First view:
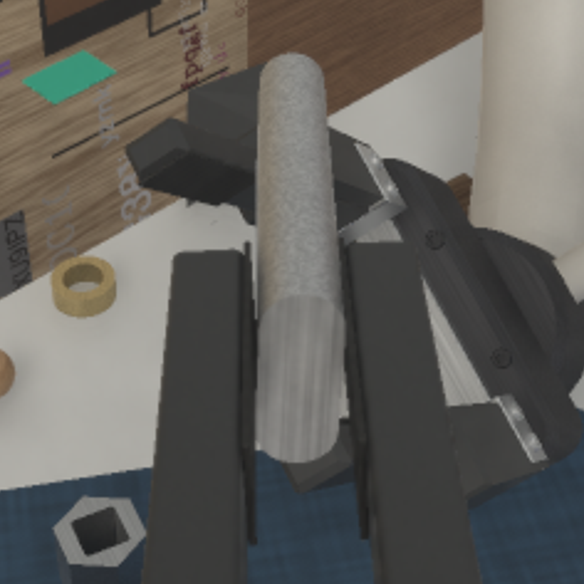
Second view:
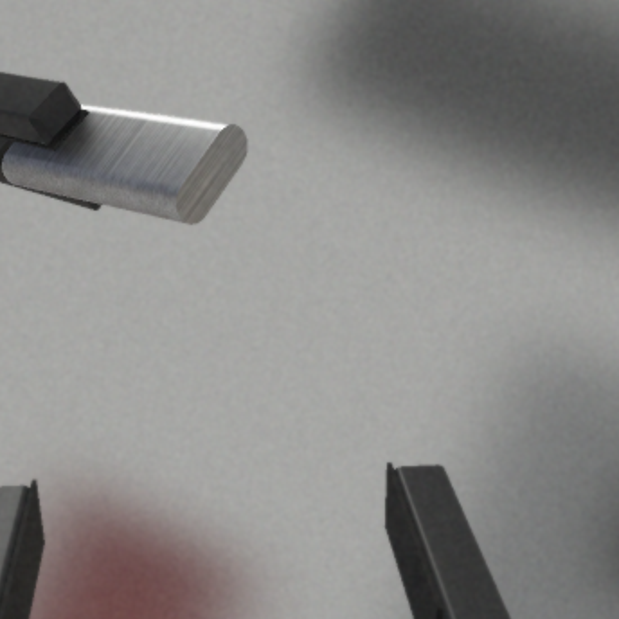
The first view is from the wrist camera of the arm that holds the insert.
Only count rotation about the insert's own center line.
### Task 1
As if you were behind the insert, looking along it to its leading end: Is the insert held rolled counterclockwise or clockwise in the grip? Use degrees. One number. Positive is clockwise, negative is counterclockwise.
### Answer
5
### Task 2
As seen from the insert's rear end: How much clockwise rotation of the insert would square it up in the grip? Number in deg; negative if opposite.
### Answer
-5
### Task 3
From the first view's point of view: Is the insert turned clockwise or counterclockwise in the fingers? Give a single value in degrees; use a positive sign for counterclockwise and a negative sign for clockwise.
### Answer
-5
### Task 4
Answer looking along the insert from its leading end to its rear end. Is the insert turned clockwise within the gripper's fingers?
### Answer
No
